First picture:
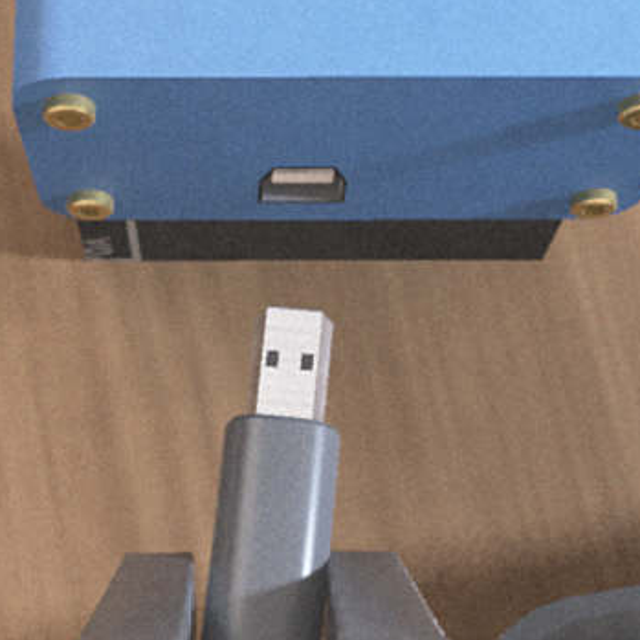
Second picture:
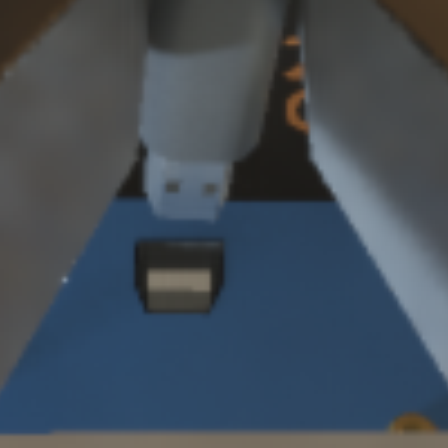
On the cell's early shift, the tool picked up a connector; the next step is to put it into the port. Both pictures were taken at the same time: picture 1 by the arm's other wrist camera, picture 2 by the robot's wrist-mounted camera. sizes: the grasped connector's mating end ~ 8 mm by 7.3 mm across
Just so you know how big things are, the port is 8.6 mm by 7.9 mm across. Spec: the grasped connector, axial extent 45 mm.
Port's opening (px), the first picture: (302, 185)
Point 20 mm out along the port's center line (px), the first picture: (305, 364)
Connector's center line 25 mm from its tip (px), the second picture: (212, 31)
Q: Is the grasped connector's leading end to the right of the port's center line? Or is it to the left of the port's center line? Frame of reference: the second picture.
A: Right
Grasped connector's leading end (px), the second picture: (186, 187)
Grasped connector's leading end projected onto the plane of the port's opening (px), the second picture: (189, 269)
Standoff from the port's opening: 15.0 mm
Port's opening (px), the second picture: (178, 276)
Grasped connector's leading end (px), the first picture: (294, 320)
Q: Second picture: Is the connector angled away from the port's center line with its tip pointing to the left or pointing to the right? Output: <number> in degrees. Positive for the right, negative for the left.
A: -6
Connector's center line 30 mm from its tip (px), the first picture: (265, 603)
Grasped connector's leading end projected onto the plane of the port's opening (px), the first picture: (292, 188)
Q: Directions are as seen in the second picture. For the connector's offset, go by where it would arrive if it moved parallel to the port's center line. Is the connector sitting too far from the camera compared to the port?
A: Yes
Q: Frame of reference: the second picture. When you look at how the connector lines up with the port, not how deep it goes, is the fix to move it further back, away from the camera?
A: No
